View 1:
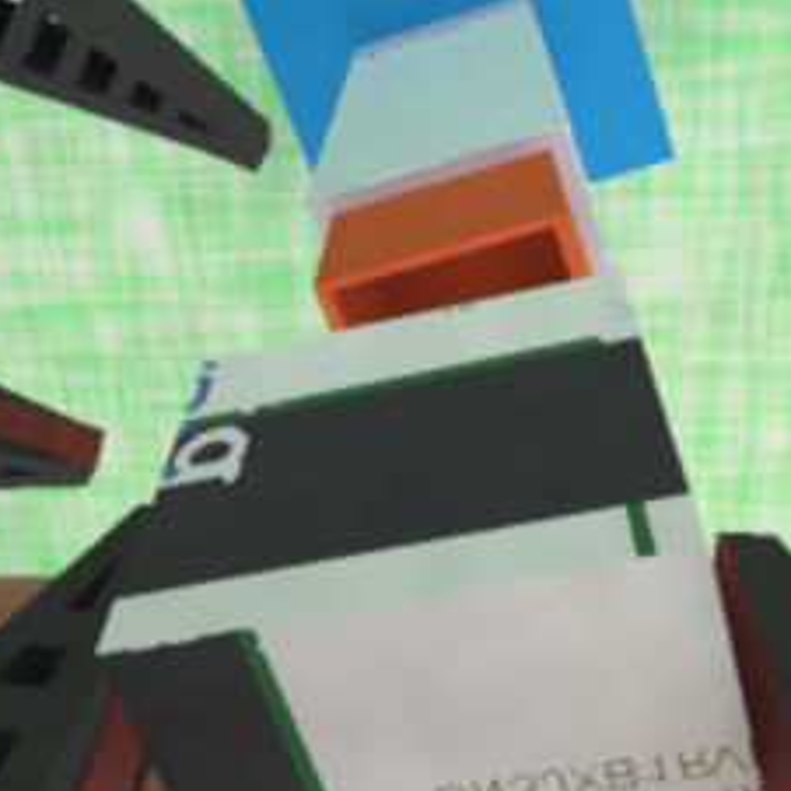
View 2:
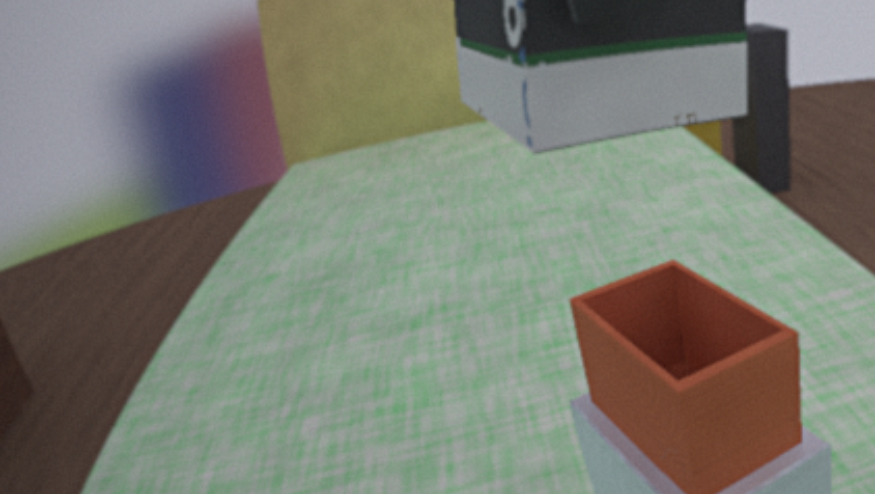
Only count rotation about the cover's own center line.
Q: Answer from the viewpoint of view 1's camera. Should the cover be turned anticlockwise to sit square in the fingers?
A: No
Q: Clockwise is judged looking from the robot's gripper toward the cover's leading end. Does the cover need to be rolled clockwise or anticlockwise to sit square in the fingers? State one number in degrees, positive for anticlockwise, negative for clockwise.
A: -16
